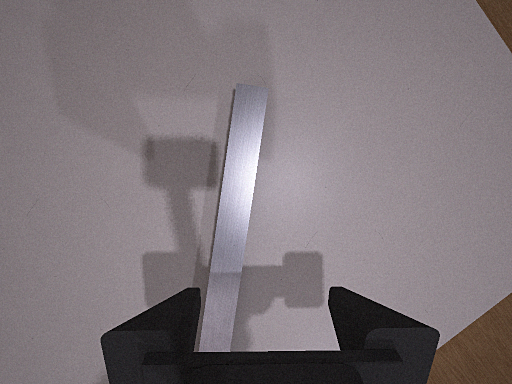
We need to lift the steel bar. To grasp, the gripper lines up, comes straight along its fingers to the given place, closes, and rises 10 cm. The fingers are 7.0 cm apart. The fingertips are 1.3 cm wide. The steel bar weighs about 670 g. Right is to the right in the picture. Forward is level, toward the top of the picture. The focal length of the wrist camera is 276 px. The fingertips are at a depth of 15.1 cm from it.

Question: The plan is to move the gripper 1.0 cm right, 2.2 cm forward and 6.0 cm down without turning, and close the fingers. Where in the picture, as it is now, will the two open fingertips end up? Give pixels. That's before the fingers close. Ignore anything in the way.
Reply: (226, 232) and (318, 232)

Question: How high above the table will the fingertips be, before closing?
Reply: 0.7 cm

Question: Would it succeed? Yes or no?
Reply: No

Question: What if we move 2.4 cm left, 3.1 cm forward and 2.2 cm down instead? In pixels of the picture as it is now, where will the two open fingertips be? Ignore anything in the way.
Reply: (166, 231) and (280, 231)

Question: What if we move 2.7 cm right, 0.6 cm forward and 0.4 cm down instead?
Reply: (251, 282) and (374, 281)

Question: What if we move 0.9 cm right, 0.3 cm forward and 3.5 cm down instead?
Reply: (223, 268) and (326, 268)

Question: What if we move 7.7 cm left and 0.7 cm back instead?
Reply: (55, 310) and (187, 309)

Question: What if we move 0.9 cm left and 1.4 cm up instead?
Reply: (177, 309) and (319, 307)

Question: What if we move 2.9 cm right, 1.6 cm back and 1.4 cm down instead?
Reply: (254, 311) and (369, 310)

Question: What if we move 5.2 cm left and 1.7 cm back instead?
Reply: (103, 329) and (233, 327)
